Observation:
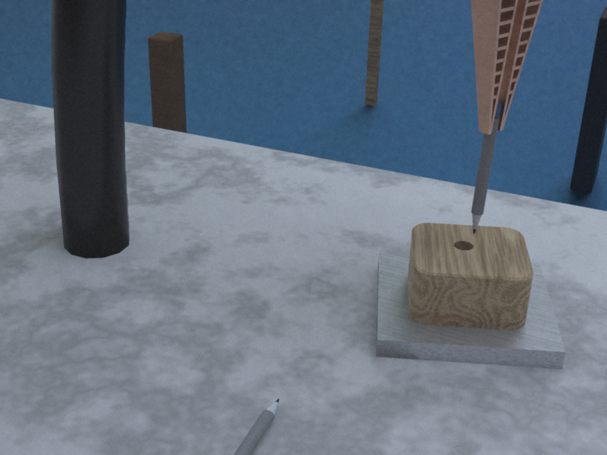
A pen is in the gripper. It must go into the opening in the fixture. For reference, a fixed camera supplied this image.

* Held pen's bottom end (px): (473, 233)
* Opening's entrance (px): (463, 245)
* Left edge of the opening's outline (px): (454, 244)
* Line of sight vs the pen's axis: 61°
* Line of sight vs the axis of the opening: 62°
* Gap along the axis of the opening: 8.9 mm
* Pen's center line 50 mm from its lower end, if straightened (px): (483, 159)
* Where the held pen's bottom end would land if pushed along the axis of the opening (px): (472, 246)
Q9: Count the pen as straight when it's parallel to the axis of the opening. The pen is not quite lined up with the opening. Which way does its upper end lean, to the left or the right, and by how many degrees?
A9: To the right, 2°
